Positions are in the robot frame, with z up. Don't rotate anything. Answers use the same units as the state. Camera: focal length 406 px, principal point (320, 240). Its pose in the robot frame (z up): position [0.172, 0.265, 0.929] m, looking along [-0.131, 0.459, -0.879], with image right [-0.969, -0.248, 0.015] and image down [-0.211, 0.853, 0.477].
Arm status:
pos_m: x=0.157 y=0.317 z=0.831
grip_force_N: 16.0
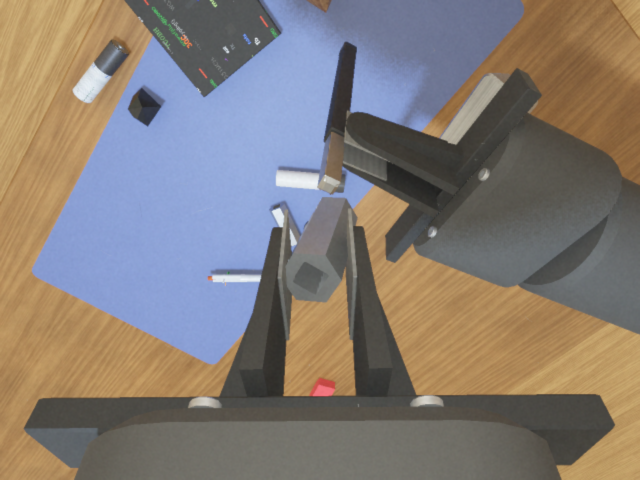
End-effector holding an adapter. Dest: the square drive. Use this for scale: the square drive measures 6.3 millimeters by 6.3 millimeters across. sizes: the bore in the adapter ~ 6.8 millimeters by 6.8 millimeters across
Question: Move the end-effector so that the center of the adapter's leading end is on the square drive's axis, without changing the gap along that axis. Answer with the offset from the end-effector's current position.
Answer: x=0.003 y=0.000 z=0.000
